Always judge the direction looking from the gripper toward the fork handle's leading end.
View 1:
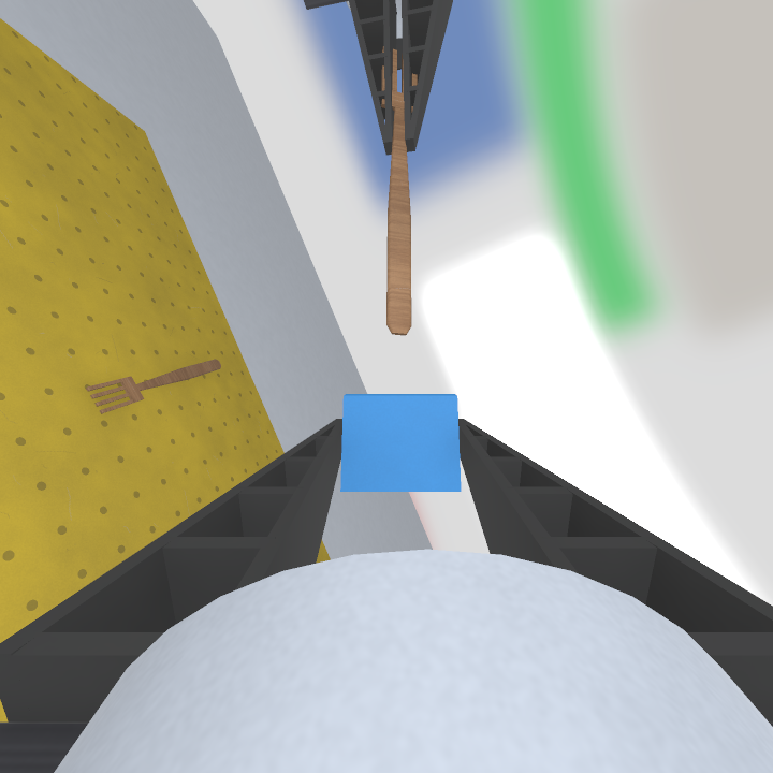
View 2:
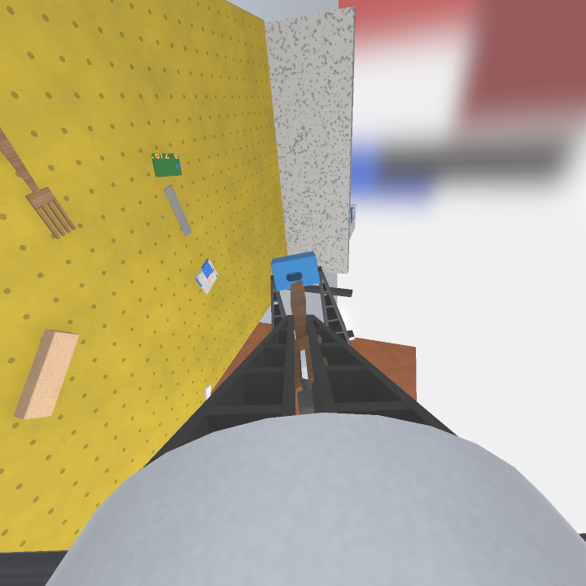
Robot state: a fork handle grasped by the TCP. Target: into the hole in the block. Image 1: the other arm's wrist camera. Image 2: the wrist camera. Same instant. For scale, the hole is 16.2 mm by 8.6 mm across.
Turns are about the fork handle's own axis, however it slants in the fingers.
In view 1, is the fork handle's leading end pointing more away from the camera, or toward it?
toward
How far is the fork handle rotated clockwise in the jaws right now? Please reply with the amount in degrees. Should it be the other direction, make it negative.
-24
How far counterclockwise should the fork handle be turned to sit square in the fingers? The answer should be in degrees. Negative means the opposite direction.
-24
